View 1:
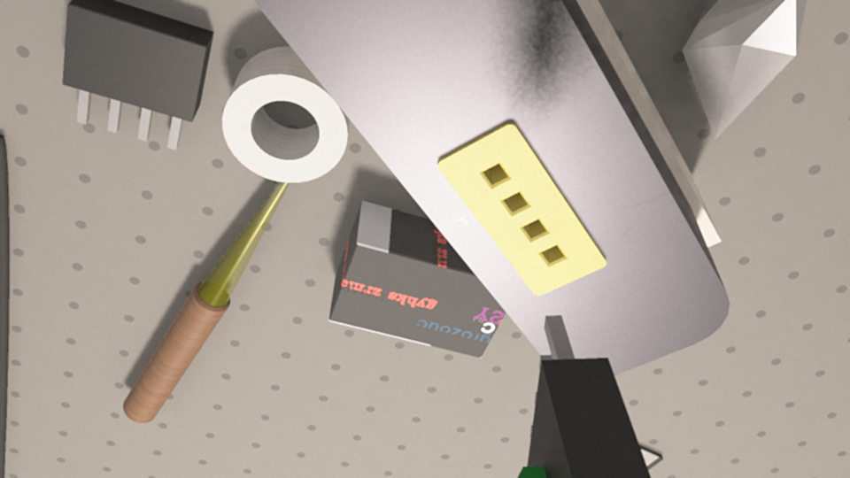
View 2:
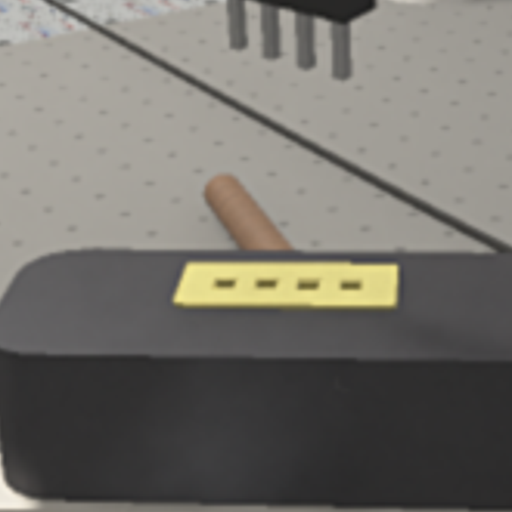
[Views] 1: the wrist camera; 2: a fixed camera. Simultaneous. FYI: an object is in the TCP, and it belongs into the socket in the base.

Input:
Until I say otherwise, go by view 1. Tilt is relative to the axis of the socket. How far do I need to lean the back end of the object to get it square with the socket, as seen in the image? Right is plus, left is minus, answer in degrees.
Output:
-5°
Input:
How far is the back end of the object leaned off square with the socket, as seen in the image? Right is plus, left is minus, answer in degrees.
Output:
5°
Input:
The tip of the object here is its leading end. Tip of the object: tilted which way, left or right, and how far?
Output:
5° to the left
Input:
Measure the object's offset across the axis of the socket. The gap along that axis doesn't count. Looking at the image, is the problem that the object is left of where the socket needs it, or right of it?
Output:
It's left of it.
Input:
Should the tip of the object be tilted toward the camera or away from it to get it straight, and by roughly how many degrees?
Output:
Toward the camera, 2°
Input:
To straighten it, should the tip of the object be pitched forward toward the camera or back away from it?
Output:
The tip should be pitched forward toward the camera.
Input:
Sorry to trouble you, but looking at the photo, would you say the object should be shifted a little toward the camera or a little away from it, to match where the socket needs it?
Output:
away
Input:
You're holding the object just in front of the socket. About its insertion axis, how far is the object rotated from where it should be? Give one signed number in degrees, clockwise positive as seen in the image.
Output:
+34°
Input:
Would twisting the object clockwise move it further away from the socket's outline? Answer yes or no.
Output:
Yes
